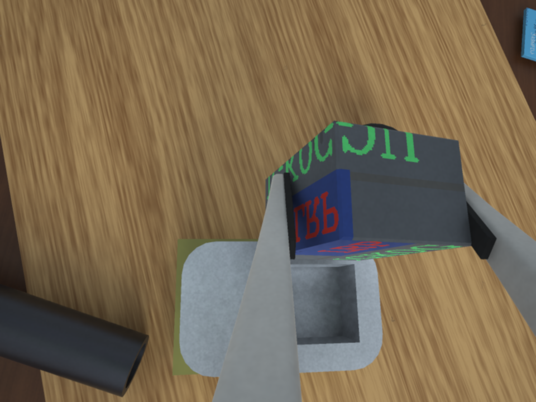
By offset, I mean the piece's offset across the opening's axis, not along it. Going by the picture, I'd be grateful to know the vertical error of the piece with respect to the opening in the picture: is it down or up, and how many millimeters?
Up, 24 mm

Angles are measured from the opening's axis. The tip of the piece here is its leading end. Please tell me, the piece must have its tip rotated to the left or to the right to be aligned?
To the right.

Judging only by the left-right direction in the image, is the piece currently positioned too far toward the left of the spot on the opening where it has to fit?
Yes
